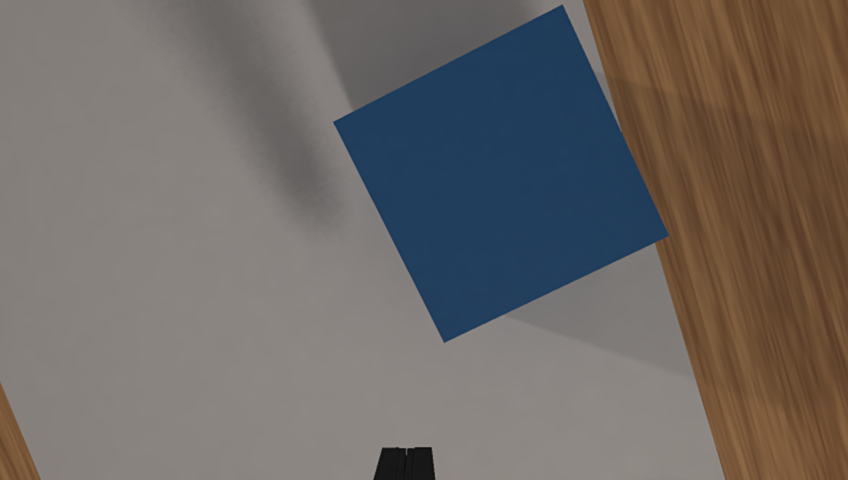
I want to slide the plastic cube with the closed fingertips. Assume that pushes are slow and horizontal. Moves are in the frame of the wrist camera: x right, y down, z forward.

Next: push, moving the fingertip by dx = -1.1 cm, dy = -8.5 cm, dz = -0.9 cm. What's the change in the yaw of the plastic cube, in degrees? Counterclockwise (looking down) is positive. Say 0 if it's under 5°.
-14

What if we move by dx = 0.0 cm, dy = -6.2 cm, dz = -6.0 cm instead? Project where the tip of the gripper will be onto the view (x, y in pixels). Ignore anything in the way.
(398, 222)
